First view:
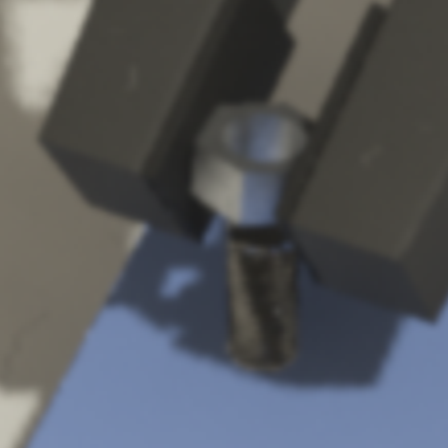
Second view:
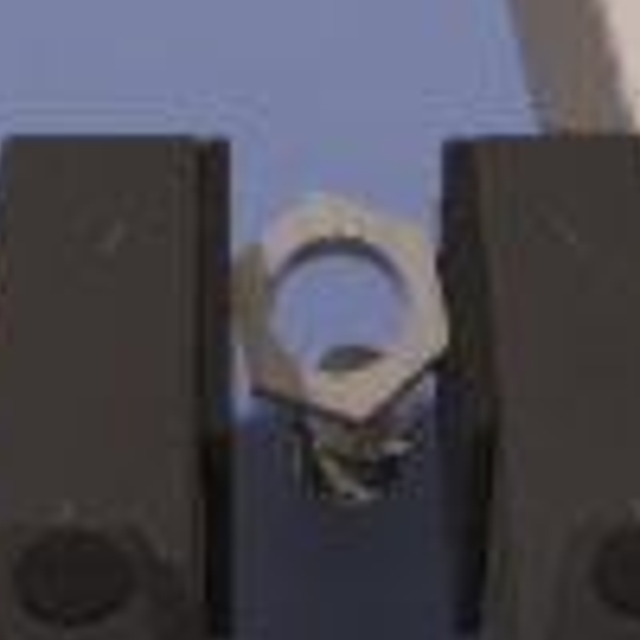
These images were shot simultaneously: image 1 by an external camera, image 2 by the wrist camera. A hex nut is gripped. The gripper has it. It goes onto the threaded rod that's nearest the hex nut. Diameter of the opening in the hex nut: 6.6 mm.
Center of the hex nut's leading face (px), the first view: (260, 190)
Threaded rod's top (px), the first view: (262, 227)
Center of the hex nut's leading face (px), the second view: (337, 322)
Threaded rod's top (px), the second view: (356, 397)
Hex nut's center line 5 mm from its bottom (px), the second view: (337, 304)
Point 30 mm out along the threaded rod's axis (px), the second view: (383, 225)
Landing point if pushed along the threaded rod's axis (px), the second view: (334, 352)
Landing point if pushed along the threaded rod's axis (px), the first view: (260, 248)
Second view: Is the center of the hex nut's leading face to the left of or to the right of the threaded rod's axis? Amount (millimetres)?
1.1 mm left
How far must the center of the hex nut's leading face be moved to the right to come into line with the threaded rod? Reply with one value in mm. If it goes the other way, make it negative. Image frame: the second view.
1.1
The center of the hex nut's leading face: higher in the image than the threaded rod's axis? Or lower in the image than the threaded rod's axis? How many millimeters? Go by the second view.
2.3 mm higher
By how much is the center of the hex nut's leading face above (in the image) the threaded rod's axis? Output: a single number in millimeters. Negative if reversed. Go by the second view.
2.3
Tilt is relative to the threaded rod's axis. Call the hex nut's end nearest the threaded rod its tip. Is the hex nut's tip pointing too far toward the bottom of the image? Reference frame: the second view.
No
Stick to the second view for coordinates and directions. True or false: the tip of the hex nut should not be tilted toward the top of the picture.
True
